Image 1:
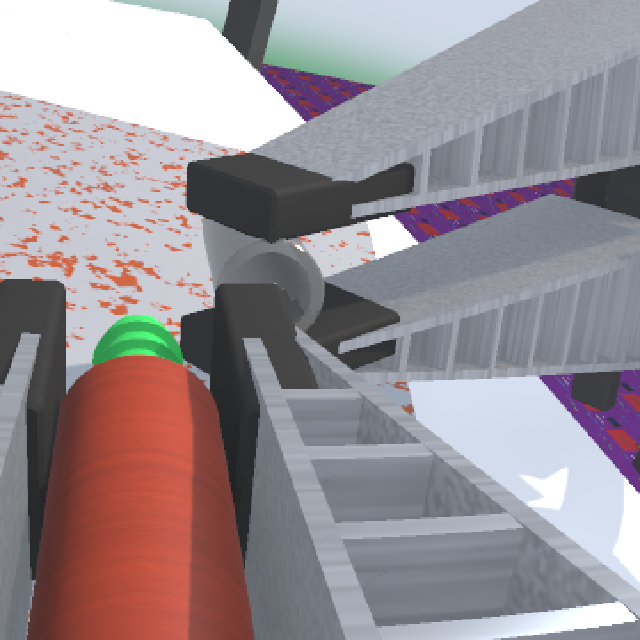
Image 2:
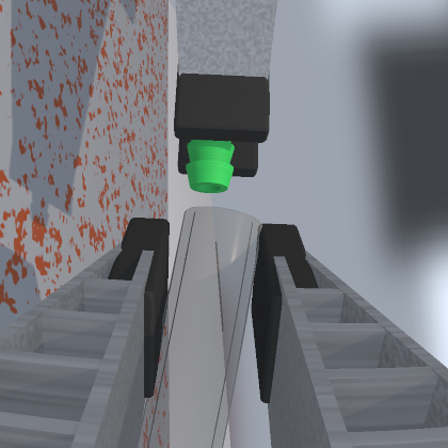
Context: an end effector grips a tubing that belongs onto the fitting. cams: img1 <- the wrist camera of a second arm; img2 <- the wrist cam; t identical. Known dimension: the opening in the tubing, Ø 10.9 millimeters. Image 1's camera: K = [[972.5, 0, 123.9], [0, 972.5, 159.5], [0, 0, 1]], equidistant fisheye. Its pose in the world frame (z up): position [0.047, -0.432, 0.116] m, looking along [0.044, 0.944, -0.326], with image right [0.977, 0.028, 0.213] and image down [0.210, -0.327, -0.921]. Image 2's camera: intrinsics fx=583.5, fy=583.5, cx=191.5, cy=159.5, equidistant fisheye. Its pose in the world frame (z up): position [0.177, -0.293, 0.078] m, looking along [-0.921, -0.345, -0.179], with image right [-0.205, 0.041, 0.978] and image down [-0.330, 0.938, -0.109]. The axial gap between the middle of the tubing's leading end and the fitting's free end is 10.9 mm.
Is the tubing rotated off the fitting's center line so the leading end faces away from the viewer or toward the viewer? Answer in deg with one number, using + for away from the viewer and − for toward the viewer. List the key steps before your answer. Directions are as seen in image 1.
Leading end at x=270, y=293
30 mm back along its center line: x=251, y=248
If it were straight, that would be at x=245, y=224
The difference has a component of 24.8 px away from the viewer
At about 5.87 px/mm, that's 24.8 / 5.87 = 4.2 mm
Its back end leans asin(4.2 / 30) = 8° that way, so its leading end points toward the viewer
=> -8

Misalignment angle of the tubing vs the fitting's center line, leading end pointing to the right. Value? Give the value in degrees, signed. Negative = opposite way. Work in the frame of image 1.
-1

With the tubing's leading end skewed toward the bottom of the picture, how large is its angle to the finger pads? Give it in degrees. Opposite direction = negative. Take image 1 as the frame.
-8
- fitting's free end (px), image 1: x=137, y=345
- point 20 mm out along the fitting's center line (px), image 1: x=136, y=286
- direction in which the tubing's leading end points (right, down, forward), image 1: [-0.04, 0.10, -0.99]
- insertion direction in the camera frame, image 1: [-0.01, 0.24, -0.97]
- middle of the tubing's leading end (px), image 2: x=223, y=219
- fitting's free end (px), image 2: x=208, y=188
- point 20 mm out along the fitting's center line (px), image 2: x=204, y=280
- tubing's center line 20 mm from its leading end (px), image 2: x=203, y=327
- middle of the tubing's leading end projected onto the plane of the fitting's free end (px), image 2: x=225, y=162
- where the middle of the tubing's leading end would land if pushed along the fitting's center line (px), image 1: x=282, y=326

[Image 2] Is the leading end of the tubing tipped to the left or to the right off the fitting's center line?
right

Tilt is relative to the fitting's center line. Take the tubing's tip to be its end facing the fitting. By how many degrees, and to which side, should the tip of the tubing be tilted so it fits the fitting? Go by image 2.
8° to the left
